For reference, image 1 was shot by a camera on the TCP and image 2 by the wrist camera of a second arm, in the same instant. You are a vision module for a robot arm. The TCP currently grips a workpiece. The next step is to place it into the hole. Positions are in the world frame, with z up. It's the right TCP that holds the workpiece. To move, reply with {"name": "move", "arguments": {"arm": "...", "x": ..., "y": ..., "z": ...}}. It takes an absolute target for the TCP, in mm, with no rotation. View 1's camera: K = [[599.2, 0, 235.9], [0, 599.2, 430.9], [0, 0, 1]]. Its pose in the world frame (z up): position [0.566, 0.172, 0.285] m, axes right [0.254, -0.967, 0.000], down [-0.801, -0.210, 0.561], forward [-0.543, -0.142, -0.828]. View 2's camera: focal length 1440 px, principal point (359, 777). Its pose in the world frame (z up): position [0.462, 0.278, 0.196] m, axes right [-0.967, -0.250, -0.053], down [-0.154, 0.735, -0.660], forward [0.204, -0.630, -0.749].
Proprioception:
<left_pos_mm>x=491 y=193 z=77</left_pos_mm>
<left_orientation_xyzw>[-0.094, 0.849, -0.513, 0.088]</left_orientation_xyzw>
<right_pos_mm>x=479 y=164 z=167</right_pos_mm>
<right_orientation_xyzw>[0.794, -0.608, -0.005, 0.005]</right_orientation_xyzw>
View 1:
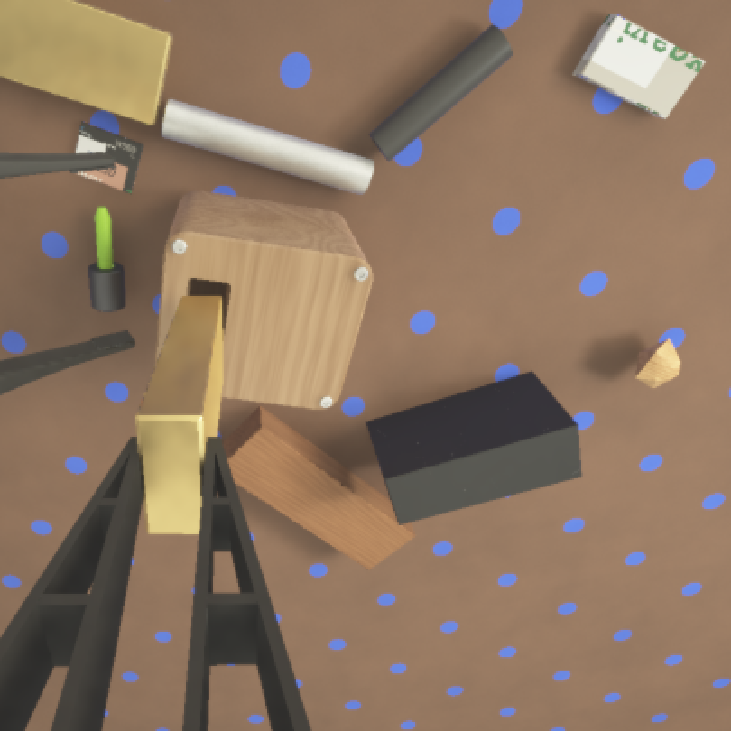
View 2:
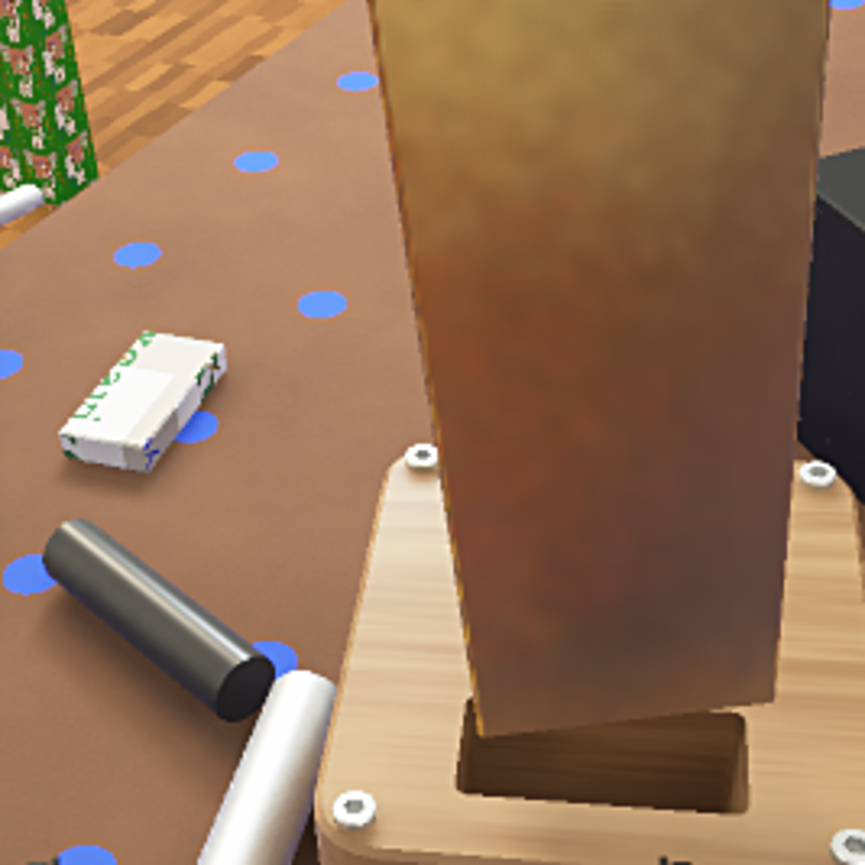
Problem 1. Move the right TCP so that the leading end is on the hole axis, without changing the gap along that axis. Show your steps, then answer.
Now at x=479 y=164 z=167
Move by x=1 y=0 z=0
x: 479 + 1 = 480
y: 164 + 0 = 164
z: 167 + 0 = 167
Answer: {"name": "move", "arguments": {"arm": "right", "x": 480, "y": 164, "z": 167}}
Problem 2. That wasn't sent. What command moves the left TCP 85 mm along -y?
{"name": "move", "arguments": {"arm": "left", "x": 491, "y": 108, "z": 77}}
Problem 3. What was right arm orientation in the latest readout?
[0.794, -0.608, -0.005, 0.005]
